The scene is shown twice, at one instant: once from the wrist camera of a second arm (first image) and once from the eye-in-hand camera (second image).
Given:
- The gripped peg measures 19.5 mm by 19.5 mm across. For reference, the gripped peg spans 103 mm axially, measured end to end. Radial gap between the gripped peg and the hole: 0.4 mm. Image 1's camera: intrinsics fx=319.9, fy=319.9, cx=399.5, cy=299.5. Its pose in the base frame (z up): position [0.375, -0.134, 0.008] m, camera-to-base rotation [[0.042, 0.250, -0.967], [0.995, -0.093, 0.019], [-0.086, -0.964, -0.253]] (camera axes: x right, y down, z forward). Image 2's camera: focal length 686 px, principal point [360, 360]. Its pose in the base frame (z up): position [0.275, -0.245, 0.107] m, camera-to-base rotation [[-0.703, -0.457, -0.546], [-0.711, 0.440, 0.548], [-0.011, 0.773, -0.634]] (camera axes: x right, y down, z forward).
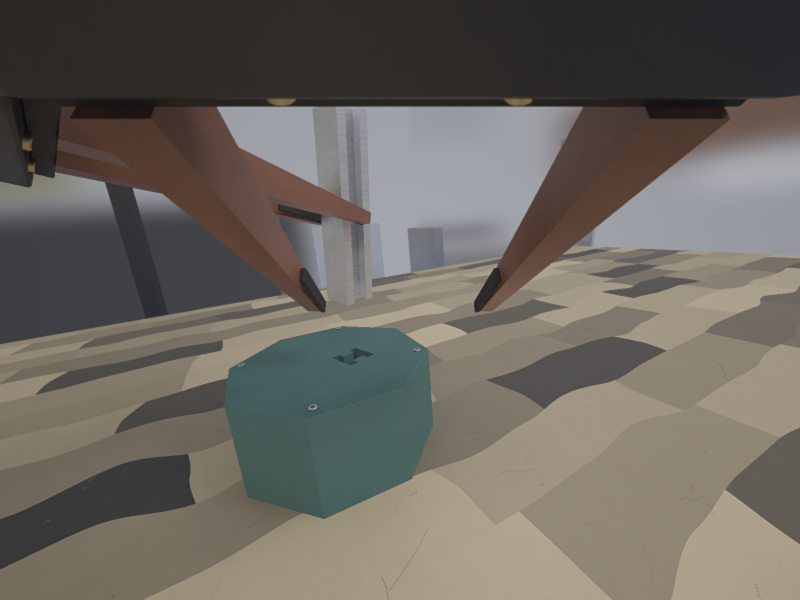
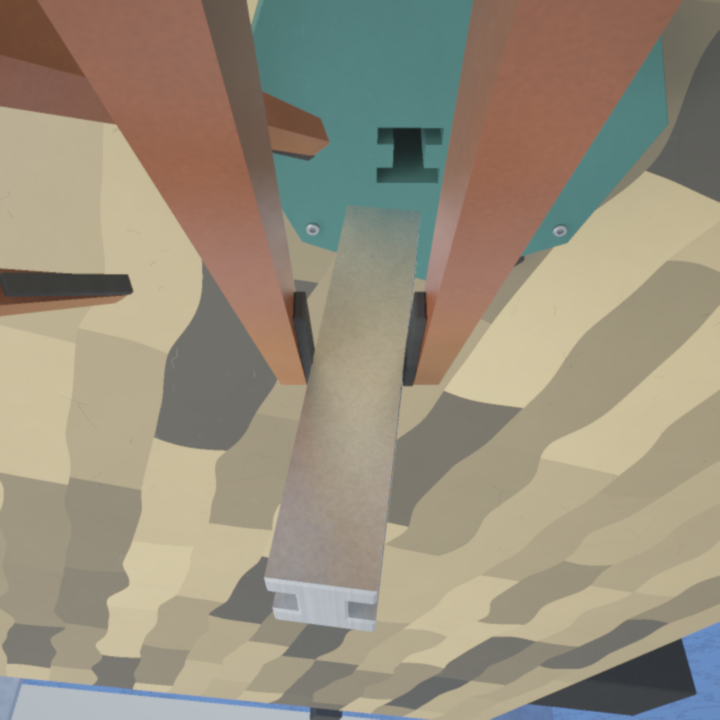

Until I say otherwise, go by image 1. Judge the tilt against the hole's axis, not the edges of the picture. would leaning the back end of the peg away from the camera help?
yes

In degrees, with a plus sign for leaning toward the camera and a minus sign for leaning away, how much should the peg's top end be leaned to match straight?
-6°

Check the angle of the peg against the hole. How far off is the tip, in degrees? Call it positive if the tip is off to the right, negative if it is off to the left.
-4°

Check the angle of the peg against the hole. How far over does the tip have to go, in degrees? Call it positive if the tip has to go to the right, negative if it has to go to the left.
+4°

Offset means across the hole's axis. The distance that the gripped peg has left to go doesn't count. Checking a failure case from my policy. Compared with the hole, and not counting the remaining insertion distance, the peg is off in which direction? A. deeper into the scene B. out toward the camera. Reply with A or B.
B
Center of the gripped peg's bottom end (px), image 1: [350, 299]
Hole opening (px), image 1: [353, 356]
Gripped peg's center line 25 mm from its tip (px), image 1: [347, 259]
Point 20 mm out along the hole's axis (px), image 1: [349, 328]
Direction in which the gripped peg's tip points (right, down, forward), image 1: [0.00, 0.94, 0.33]
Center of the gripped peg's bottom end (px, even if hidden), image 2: [383, 235]
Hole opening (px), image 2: [408, 156]
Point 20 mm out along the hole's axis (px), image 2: [411, 195]
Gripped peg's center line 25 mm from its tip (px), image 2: [372, 299]
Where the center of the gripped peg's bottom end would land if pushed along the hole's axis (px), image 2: [381, 148]
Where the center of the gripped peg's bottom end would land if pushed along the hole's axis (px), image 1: [358, 360]

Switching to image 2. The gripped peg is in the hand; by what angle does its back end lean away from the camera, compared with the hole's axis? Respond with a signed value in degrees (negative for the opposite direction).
-1
